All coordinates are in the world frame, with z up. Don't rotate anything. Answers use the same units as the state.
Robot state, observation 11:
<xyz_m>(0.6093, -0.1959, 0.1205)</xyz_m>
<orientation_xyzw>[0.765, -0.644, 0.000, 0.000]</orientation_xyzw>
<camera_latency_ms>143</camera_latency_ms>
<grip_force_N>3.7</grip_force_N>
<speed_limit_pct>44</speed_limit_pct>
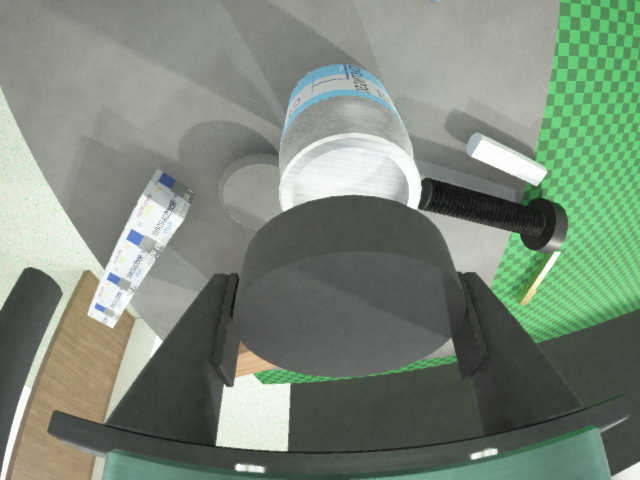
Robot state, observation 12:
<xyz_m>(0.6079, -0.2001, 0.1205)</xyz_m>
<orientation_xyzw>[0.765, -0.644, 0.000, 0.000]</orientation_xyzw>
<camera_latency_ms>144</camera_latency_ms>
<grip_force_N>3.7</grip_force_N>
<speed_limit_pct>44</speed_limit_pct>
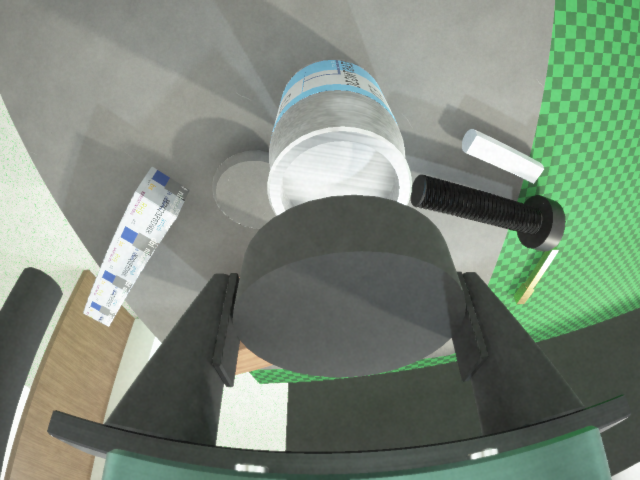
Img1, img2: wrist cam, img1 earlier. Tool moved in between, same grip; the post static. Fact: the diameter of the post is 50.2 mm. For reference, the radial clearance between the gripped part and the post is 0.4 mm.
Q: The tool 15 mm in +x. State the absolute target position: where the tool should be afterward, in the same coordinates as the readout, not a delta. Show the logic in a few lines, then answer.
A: Now at (0.6079, -0.2001, 0.1205)
Move by (0.0150, 0.0000, 0.0000)
x: 0.6079 + 0.0150 = 0.6229
y: -0.2001 + 0.0000 = -0.2001
z: 0.1205 + 0.0000 = 0.1205
Final answer: (0.6229, -0.2001, 0.1205)
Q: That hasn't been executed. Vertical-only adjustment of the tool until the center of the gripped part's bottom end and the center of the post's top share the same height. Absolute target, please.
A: (0.6079, -0.2001, 0.0841)
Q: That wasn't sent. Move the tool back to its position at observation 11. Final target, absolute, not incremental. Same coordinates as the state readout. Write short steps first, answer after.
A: Now at (0.6079, -0.2001, 0.1205)
Move by (0.0014, 0.0042, 0.0000)
x: 0.6079 + 0.0014 = 0.6093
y: -0.2001 + 0.0042 = -0.1959
z: 0.1205 + 0.0000 = 0.1205
Final answer: (0.6093, -0.1959, 0.1205)
